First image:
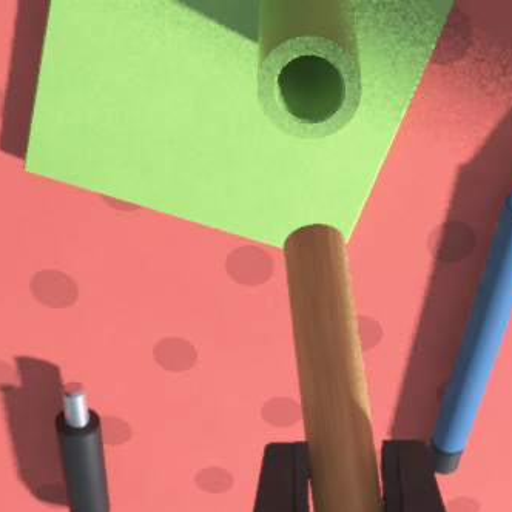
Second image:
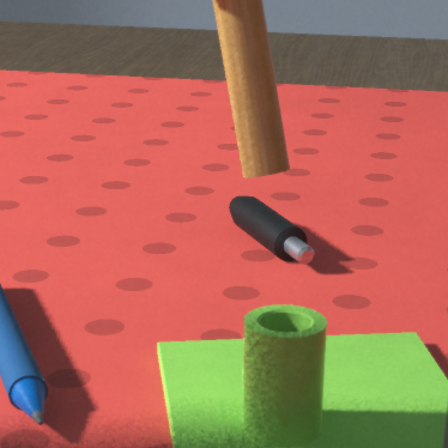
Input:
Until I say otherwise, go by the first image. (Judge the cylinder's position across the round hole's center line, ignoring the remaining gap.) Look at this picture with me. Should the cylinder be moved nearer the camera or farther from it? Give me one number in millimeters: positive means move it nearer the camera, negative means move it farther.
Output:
+8.8 mm
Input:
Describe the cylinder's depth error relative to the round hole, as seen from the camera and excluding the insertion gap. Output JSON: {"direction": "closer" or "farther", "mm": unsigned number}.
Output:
{"direction": "farther", "mm": 8.8}
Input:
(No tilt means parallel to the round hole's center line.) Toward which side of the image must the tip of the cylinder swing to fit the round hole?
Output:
Right
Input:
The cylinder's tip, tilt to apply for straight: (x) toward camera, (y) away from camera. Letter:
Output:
y
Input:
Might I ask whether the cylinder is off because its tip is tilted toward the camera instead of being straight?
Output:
Yes
